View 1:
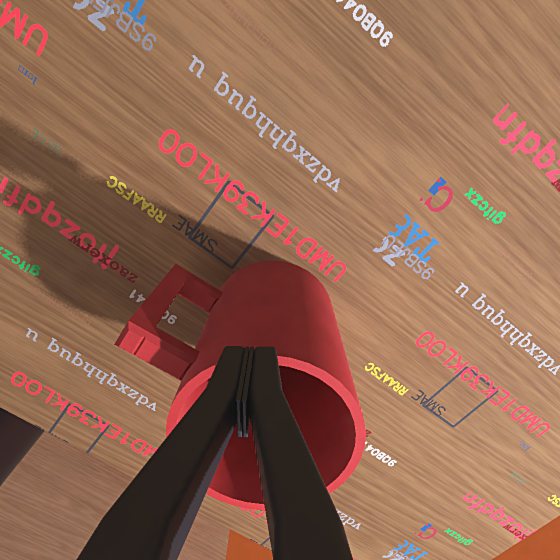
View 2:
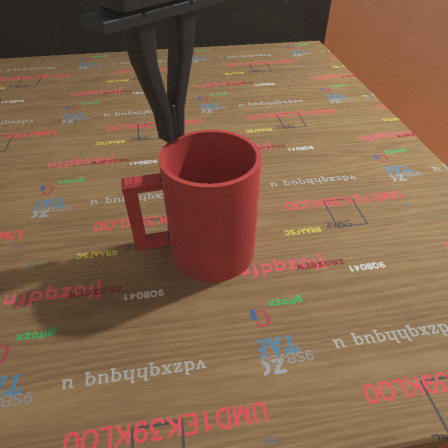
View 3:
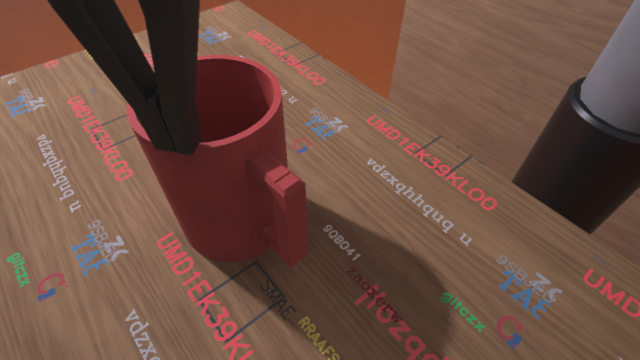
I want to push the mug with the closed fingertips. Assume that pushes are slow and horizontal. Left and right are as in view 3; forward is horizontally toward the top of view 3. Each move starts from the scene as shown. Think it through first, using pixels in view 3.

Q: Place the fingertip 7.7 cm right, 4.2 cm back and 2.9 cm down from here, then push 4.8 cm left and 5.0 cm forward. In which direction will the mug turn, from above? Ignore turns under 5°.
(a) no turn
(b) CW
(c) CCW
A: Center of mass: (233, 177)
Path: (369, 272) to (260, 174)
The line of the push goes through the center of mass.
That leaves almost no lever to turn it.
Answer: a

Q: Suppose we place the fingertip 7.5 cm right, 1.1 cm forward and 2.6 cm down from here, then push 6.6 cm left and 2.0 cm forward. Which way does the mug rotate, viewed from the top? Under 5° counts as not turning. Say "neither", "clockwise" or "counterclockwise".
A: Center of mass: (233, 177)
Path: (356, 167) to (225, 137)
The line of the push goes through the center of mass.
That leaves almost no lever to turn it.
Answer: neither
